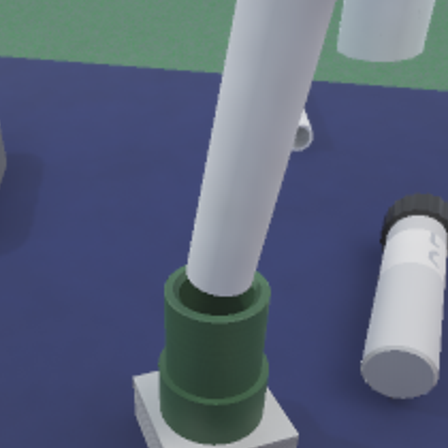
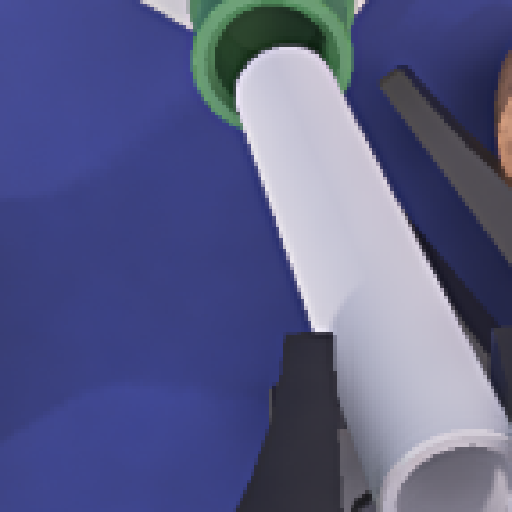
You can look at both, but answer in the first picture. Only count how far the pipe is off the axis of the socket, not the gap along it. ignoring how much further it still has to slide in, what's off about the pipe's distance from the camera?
it's too close
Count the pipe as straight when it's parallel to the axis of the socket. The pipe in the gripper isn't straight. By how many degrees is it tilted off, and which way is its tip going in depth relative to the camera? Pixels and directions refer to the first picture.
5°, tip away from the camera
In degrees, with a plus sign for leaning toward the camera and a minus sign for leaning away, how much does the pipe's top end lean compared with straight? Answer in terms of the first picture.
+5°
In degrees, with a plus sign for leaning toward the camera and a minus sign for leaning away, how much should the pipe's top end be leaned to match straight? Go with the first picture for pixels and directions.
-5°
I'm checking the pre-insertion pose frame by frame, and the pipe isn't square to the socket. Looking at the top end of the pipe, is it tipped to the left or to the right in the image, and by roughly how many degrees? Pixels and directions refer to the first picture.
To the right, about 8°
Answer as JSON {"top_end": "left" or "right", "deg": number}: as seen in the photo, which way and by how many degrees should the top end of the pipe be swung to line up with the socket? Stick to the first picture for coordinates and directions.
{"top_end": "left", "deg": 8}
